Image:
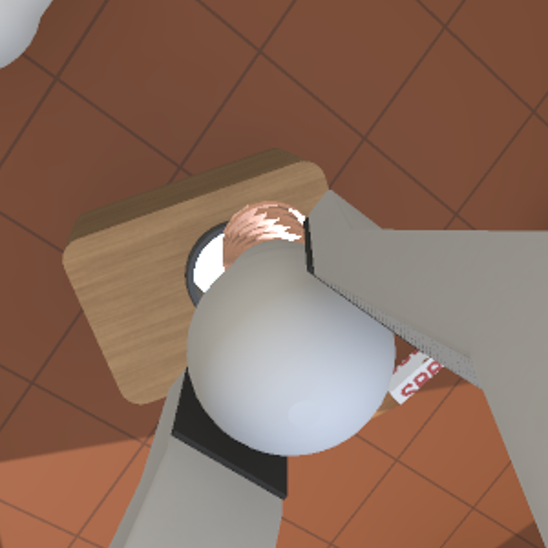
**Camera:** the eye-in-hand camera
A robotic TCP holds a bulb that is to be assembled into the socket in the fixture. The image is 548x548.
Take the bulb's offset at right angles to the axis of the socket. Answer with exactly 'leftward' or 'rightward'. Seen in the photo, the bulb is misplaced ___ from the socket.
rightward

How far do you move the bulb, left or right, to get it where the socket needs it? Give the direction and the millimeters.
3.6 mm left

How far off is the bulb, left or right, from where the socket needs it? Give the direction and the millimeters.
3.6 mm right

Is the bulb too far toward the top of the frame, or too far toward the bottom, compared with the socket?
Too far toward the top

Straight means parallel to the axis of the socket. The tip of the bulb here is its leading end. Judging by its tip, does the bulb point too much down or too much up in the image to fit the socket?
up

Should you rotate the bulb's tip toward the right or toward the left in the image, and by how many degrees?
Toward the left, 5°

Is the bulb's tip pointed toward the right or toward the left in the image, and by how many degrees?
Toward the right, 5°

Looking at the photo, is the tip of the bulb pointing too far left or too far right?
It's pointing too far right.
